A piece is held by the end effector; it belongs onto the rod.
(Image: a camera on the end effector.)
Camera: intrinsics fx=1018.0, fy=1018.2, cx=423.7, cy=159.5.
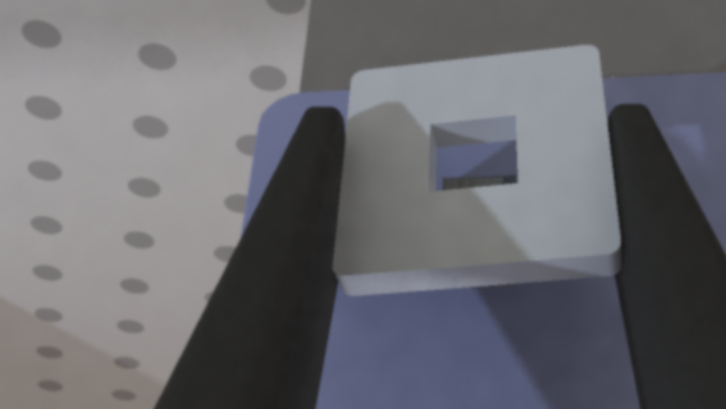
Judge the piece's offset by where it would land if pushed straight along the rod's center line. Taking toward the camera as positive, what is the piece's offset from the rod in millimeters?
-1.9 mm

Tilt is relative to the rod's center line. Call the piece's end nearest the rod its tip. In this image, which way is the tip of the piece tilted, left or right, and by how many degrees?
Right, 6 degrees

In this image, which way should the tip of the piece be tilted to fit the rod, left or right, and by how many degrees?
Left, 6 degrees

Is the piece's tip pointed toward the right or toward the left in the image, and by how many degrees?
Toward the right, 6°
